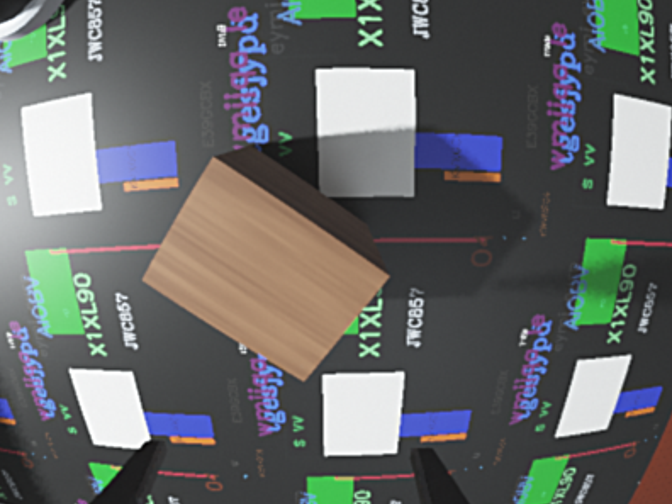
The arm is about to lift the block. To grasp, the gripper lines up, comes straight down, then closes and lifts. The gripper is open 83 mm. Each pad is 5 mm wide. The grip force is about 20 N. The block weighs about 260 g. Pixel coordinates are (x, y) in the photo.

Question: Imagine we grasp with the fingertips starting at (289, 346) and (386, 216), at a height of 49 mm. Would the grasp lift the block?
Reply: Yes
